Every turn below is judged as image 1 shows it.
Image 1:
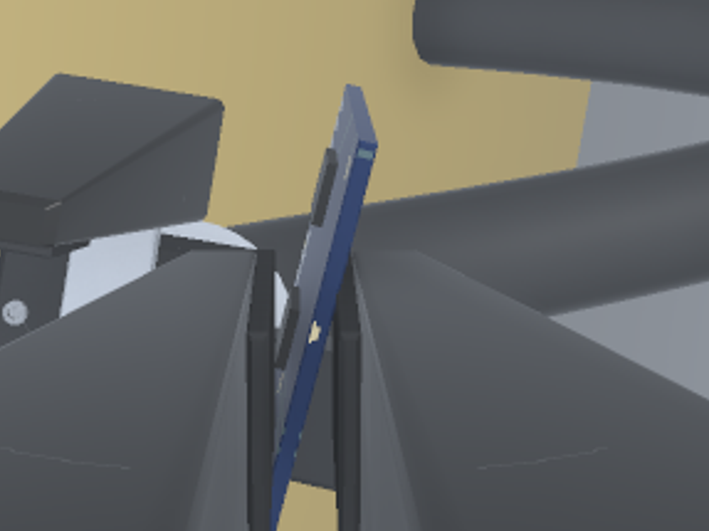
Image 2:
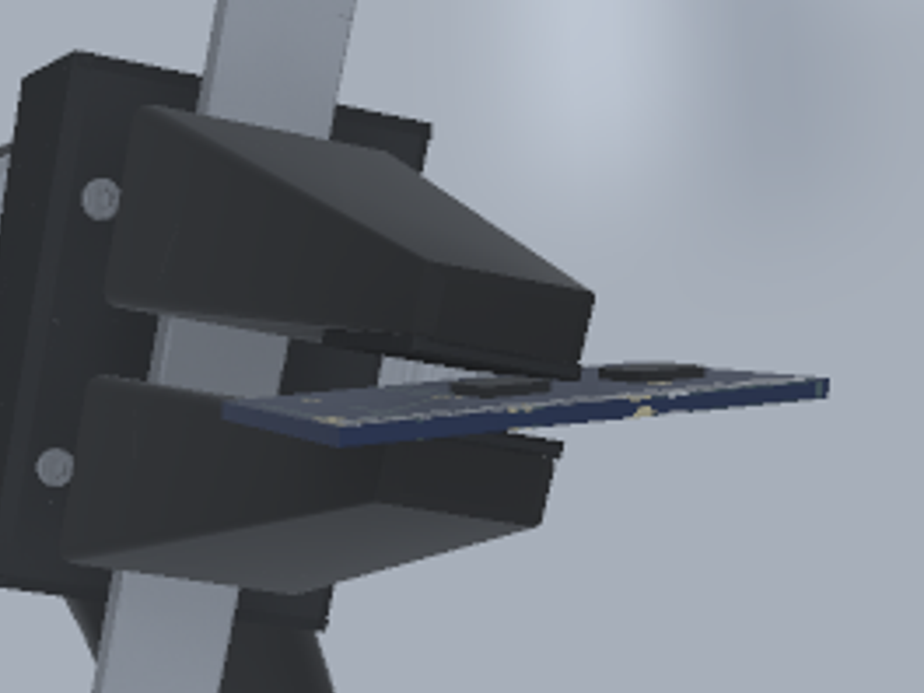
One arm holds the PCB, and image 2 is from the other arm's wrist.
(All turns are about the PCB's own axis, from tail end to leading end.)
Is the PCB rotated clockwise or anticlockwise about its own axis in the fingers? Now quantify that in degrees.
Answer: 14 degrees clockwise
